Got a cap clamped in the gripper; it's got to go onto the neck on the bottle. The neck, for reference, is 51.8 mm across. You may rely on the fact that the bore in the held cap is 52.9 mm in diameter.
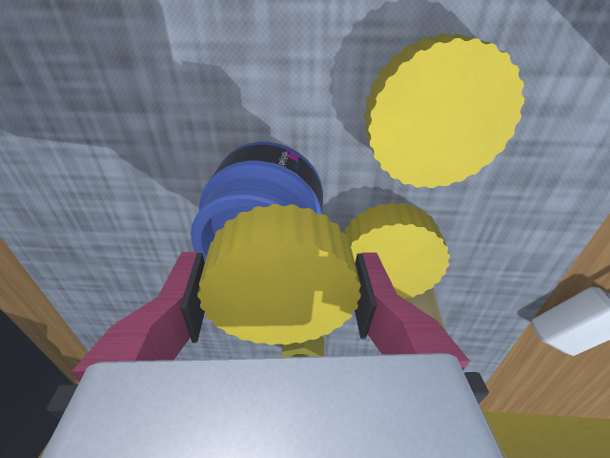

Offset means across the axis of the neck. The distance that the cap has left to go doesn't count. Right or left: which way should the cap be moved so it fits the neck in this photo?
left
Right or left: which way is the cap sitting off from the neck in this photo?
right
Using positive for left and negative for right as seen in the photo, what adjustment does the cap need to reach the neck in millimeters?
+13 mm
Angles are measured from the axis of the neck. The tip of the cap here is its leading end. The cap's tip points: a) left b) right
a
